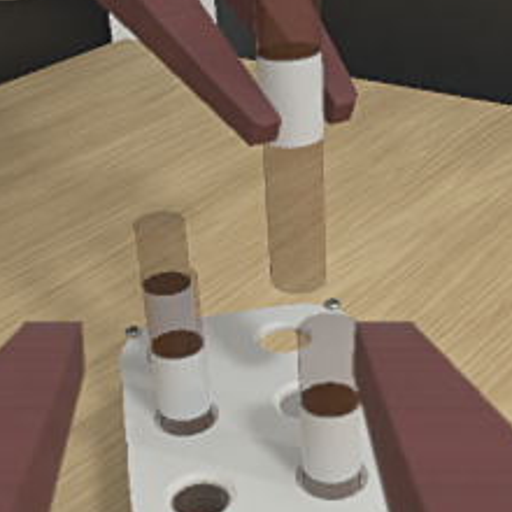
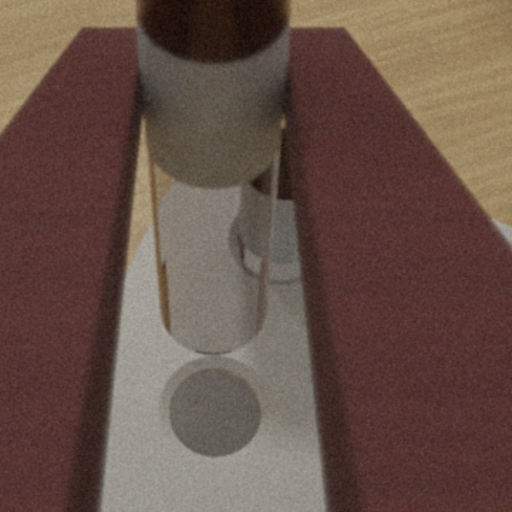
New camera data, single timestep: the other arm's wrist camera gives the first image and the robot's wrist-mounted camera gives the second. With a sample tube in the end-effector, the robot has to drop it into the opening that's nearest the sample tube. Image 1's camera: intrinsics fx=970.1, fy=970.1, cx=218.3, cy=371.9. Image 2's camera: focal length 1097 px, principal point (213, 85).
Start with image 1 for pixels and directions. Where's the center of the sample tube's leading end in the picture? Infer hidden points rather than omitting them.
(298, 281)
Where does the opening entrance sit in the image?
(305, 398)
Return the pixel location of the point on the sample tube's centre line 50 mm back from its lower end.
(291, 112)
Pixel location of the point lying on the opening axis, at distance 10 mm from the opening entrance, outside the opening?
(304, 372)
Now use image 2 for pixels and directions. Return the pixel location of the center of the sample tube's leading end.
(213, 308)
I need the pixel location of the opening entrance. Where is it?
(215, 408)
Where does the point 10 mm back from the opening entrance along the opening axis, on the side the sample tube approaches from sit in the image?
(215, 384)
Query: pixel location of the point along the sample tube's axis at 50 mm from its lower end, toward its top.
(213, 99)
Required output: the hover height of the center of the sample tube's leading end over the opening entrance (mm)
40.7 mm
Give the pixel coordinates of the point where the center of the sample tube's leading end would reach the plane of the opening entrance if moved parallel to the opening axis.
(213, 417)
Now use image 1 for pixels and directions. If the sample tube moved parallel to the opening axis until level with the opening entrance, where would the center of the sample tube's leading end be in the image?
(303, 395)
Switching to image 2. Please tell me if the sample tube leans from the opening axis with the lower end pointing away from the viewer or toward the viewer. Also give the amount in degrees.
0°
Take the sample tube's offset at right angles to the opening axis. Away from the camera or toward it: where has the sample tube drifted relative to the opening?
Toward it
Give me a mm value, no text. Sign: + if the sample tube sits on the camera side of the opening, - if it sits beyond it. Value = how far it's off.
1.6
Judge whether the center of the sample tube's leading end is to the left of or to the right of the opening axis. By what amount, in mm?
left, 0.4 mm
